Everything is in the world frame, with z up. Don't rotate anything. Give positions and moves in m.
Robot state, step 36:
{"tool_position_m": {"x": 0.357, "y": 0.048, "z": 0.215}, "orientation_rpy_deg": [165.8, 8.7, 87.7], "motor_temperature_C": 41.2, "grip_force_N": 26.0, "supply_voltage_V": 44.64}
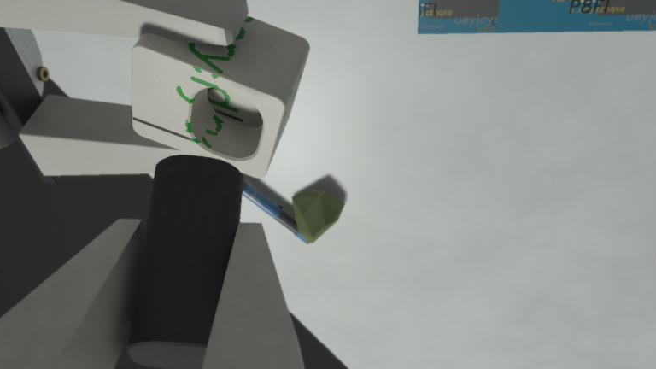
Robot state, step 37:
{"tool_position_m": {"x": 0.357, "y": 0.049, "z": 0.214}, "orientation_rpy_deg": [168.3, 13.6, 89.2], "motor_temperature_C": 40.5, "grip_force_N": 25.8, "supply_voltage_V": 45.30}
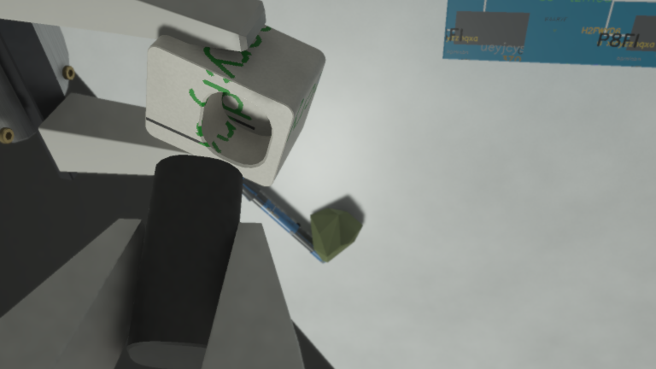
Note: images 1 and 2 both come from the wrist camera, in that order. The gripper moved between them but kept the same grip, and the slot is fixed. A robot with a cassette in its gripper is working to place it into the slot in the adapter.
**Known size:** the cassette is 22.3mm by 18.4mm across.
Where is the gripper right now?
{"x": 0.357, "y": 0.049, "z": 0.214}
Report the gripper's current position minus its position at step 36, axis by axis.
{"x": 0.000, "y": 0.001, "z": -0.001}
